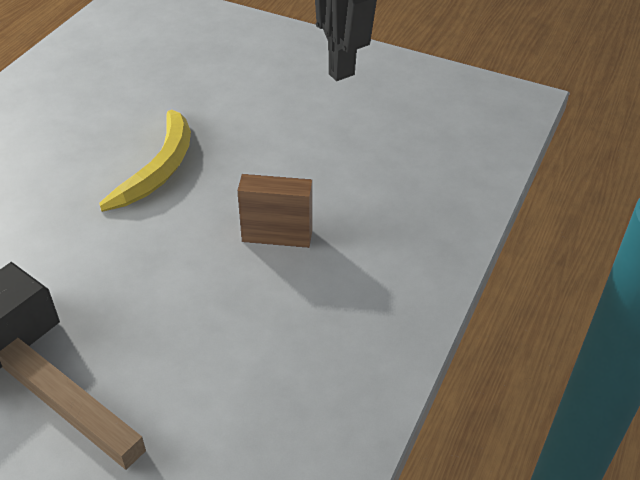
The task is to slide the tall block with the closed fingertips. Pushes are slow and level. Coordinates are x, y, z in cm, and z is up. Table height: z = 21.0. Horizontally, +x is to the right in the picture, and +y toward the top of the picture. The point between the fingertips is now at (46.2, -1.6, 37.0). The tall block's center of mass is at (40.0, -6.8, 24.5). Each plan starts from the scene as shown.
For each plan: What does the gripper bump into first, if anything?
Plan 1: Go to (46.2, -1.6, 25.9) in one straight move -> Nothing
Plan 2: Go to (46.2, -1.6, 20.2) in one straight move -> The table
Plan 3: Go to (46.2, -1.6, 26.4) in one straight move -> Nothing
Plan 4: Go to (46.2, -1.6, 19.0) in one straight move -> The table
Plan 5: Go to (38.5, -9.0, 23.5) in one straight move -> The tall block
